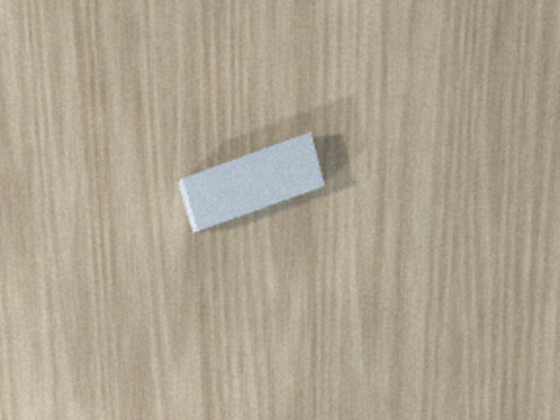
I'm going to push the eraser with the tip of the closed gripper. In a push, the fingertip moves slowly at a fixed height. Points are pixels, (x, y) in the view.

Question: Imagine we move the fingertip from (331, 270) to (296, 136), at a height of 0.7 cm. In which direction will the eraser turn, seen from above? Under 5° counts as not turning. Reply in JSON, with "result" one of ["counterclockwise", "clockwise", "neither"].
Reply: {"result": "counterclockwise"}
